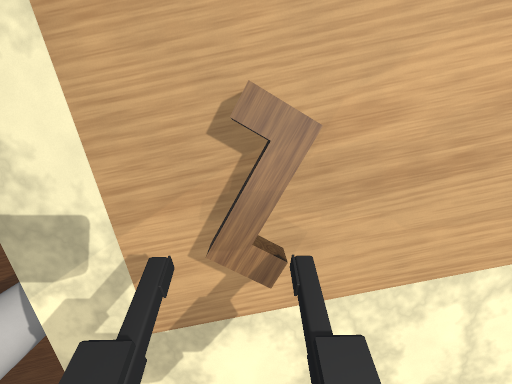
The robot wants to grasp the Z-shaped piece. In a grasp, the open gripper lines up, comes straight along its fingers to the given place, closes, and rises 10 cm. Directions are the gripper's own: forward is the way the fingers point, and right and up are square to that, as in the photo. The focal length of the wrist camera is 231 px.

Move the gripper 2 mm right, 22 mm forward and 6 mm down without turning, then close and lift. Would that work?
Yes.

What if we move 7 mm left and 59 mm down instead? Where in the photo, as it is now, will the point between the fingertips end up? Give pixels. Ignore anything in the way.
(226, 308)
